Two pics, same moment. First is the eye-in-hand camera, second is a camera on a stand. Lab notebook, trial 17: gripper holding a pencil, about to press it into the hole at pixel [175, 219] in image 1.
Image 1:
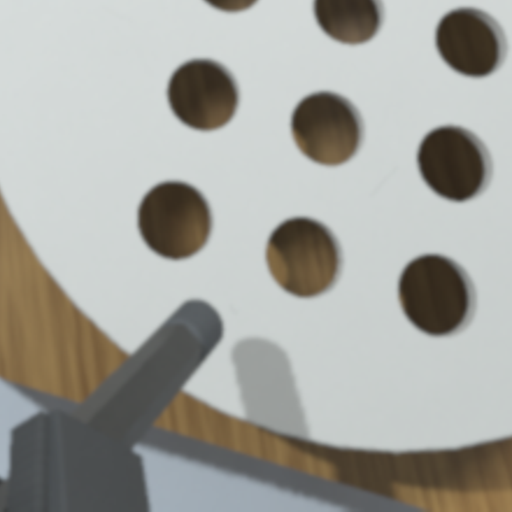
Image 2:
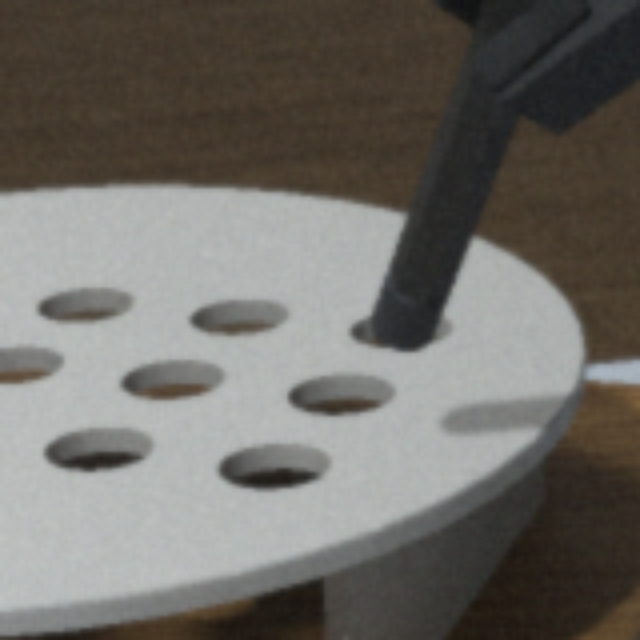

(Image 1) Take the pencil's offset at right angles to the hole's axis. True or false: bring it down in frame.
False
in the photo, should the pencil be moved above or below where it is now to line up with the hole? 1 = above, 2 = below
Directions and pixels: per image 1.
1
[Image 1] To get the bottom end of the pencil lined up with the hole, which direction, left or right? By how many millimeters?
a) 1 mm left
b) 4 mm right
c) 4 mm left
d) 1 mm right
a
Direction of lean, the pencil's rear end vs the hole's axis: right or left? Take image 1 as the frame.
left
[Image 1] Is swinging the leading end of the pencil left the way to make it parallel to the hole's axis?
yes
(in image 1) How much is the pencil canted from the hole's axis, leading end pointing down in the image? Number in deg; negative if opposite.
-17
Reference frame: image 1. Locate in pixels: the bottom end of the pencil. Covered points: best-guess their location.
(201, 322)
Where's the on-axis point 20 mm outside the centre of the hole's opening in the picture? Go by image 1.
(189, 215)
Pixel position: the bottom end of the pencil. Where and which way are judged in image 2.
(401, 329)
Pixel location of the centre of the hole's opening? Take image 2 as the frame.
(274, 466)
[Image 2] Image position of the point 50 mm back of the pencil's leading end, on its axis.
(492, 86)
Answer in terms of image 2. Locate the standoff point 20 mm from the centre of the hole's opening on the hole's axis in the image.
(265, 333)
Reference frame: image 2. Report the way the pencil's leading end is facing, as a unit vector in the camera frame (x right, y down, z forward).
[-0.15, 0.58, 0.80]
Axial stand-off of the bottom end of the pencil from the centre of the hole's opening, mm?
20 mm
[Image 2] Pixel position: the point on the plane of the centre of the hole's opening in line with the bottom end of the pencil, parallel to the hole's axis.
(407, 460)
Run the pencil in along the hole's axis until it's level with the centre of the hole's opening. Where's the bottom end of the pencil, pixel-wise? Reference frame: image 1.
(185, 315)
